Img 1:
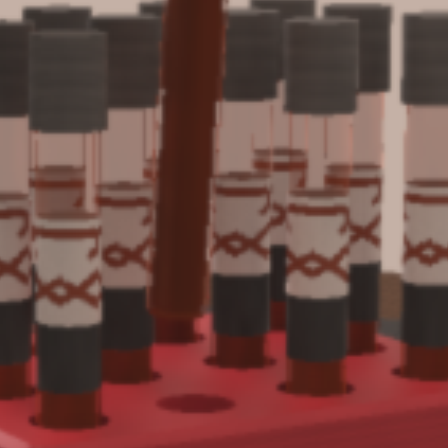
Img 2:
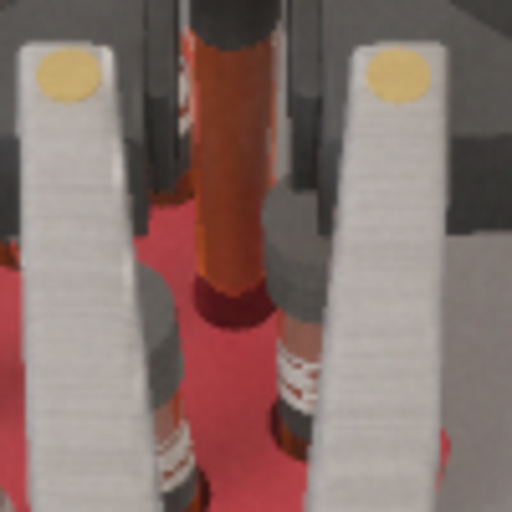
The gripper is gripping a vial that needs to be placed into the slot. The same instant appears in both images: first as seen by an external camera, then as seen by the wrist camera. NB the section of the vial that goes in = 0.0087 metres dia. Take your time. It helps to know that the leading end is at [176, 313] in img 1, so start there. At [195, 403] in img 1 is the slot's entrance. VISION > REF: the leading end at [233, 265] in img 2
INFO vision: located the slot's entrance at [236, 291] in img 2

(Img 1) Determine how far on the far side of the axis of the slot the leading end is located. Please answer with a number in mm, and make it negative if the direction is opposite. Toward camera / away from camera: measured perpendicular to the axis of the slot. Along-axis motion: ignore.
-0.3
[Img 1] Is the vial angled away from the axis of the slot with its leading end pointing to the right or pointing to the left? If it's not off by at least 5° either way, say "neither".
neither
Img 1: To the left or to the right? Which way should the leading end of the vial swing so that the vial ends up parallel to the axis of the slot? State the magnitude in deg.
Right, 3.1°
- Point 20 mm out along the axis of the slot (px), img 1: [196, 263]
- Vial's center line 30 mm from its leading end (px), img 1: [189, 100]
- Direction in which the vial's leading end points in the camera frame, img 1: [-0.05, 0.97, 0.23]
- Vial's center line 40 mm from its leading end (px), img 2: [233, 60]
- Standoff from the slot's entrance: 13.0 mm
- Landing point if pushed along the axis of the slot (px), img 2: [237, 311]
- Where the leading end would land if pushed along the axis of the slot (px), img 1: [176, 403]
